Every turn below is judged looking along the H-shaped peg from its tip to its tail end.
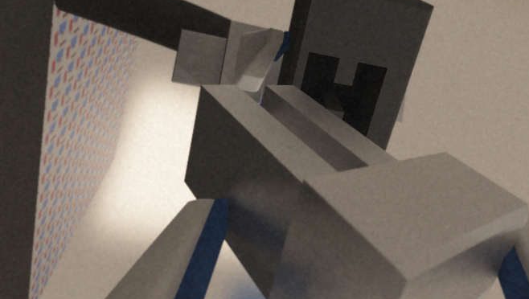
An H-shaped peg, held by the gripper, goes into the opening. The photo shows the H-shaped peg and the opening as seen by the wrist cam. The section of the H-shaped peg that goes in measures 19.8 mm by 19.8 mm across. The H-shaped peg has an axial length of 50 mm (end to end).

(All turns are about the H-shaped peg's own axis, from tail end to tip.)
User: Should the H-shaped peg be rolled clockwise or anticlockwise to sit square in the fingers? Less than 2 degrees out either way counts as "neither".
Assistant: clockwise
